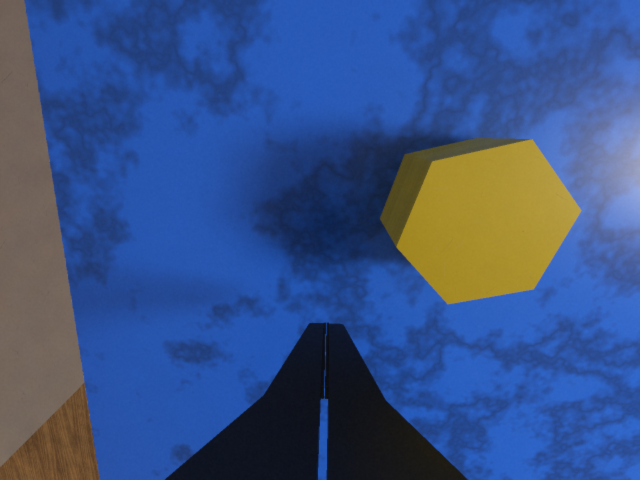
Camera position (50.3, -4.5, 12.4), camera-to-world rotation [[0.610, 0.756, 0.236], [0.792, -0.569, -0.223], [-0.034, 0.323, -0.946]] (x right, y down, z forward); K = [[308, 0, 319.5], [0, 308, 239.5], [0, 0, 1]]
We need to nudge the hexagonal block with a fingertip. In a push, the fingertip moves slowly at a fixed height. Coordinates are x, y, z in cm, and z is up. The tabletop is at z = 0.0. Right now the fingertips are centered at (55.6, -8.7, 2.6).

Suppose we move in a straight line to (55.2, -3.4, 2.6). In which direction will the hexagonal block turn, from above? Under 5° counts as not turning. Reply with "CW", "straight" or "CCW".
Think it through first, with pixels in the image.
The push goes from (326, 327) to (445, 239).
In the image, it goes mostly right.
The center of mass is at (463, 215). Projected to the push's height, it's at (474, 222).
The push's line passes through the center of mass.
Pushing right, through the center of mass, slides it with almost no turn.
Answer: straight

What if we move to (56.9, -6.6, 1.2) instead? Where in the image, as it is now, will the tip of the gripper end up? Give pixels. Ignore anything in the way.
(385, 302)
